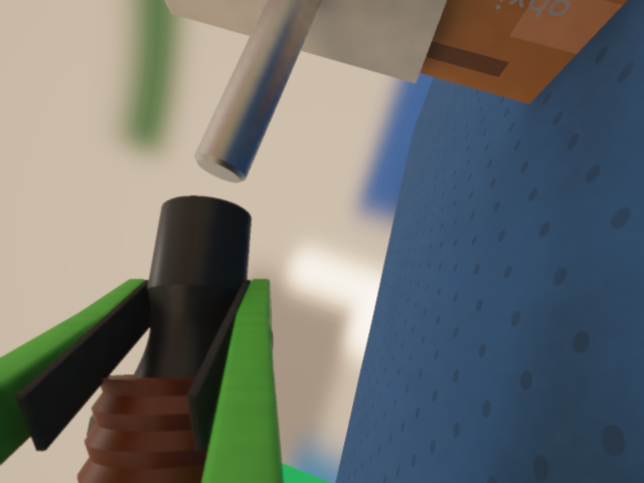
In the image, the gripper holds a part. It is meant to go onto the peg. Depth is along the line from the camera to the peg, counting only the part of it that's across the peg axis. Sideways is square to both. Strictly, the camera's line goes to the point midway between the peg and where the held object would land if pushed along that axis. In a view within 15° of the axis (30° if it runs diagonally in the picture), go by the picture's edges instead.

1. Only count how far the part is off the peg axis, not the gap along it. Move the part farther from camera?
Yes

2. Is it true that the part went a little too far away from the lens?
No

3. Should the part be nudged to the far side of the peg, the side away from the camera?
Yes

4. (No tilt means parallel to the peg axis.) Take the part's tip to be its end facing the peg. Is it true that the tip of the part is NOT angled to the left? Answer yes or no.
no

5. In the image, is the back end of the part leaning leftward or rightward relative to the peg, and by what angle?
Rightward, 14°

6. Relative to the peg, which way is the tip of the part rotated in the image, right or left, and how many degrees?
Left, 14 degrees

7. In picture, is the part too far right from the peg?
Yes

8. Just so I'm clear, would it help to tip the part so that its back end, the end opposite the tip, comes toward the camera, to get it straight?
No

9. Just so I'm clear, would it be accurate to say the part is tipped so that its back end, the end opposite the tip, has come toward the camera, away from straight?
Yes

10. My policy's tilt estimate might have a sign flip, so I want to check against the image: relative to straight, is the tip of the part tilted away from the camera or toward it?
The tip is tilted away from the camera.
